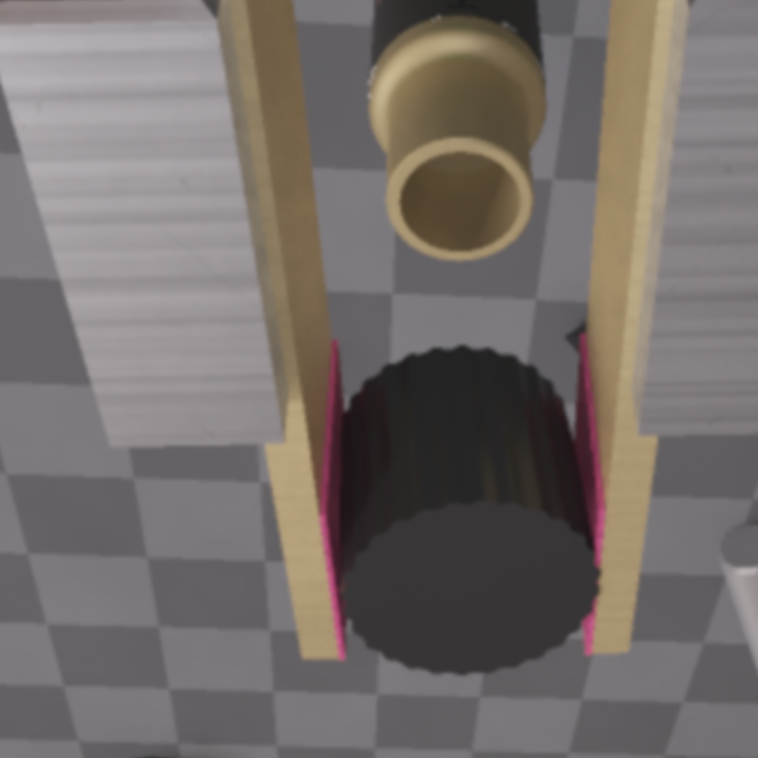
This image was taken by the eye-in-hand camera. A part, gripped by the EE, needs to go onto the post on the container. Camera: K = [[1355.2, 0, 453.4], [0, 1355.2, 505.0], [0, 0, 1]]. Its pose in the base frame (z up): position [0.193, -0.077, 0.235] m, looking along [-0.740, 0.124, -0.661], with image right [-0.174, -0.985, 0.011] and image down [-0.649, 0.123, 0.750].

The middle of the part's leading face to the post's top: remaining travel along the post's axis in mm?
50.0 mm
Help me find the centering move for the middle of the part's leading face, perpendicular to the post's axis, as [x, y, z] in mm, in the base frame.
[-6.5, -0.3, 0.0]
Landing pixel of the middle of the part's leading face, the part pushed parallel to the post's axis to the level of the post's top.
(449, 163)
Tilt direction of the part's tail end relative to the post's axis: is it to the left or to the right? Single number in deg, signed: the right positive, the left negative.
4.0
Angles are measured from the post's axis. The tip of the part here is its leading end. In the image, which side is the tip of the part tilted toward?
Left
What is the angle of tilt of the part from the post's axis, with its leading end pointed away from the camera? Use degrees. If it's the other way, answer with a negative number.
3.9
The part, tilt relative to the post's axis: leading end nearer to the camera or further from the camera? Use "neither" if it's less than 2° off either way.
further
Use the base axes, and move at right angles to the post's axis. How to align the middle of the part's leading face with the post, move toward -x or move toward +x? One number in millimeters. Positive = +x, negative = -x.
-6.5
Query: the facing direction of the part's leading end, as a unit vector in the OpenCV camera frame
[-0.08, -0.70, 0.71]
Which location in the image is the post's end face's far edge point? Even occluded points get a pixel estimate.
(461, 262)
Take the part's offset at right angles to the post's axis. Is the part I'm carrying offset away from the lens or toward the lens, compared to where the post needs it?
It's offset toward the lens.
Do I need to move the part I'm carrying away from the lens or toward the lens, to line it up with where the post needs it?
I need to move it away from the lens.
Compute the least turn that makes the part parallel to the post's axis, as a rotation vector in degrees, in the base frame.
[-5, -3, 0]
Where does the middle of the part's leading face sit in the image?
(453, 437)
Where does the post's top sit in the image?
(460, 203)
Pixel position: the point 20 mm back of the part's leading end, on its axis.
(470, 575)
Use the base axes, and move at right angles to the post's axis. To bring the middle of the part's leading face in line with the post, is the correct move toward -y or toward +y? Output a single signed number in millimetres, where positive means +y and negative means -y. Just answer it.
-0.3
